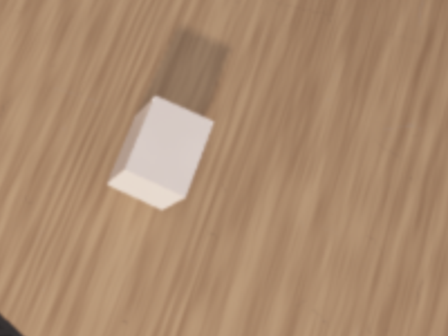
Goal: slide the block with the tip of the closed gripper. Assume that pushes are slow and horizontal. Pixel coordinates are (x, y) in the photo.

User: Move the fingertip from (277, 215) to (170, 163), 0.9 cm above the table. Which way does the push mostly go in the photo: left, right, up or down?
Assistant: left

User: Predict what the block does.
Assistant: It slides along with almost no turn.
